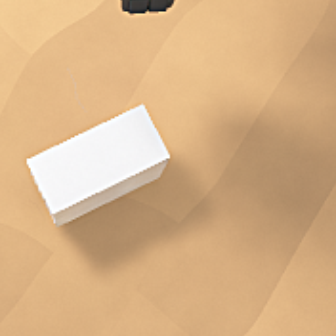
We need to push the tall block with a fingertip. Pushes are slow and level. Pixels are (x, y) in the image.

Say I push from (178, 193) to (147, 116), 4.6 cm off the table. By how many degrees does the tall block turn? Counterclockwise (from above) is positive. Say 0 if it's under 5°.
45
